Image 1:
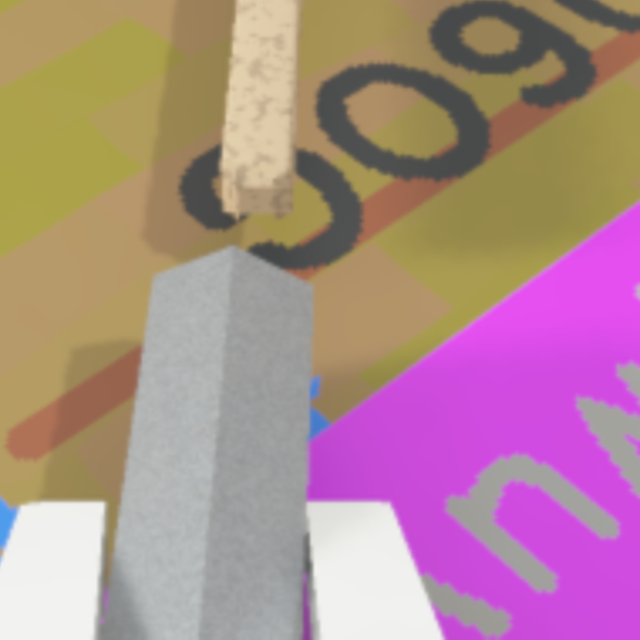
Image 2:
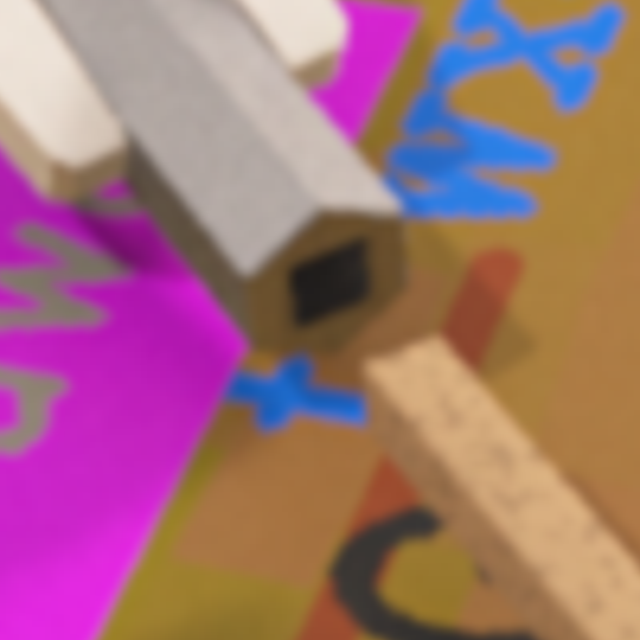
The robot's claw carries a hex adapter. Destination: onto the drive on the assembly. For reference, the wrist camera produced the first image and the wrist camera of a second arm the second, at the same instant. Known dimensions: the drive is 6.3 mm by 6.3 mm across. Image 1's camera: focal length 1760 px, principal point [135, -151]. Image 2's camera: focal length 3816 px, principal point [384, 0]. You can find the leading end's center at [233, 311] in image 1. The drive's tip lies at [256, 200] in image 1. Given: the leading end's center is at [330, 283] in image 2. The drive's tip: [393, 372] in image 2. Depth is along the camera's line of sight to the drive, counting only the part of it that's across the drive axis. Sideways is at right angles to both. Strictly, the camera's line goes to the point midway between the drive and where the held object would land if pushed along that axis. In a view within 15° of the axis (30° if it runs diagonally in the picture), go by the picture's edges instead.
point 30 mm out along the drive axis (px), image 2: [209, 154]
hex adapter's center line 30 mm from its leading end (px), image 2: [155, 67]
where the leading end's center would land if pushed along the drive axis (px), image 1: [241, 208]
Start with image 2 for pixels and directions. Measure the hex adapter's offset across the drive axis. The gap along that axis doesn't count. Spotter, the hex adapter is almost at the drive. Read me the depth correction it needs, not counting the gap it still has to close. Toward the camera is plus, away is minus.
+2 mm
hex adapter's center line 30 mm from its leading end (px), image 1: [206, 619]
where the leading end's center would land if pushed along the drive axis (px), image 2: [409, 377]
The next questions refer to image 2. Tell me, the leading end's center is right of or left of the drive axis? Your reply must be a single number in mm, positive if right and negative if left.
1
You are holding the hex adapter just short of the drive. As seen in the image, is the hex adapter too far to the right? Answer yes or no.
Yes
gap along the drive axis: 12 mm
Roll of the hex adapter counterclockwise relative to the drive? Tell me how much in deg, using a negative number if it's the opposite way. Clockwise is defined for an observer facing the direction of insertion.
-2.7
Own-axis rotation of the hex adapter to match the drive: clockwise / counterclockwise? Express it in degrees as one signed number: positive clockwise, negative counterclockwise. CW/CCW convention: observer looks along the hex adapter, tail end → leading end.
-2.7
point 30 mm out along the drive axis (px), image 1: [236, 474]
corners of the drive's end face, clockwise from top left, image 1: [226, 178], [283, 179], [285, 221], [229, 220]
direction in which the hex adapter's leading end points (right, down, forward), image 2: [0.48, 0.53, -0.70]
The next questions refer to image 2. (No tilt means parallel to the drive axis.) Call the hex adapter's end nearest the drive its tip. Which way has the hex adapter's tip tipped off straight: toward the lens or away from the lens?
Away from the lens, by 1.9°.
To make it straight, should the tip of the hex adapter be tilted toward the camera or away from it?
The tip should be tilted 1.9° toward the camera.
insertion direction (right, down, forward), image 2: [0.48, 0.50, -0.73]
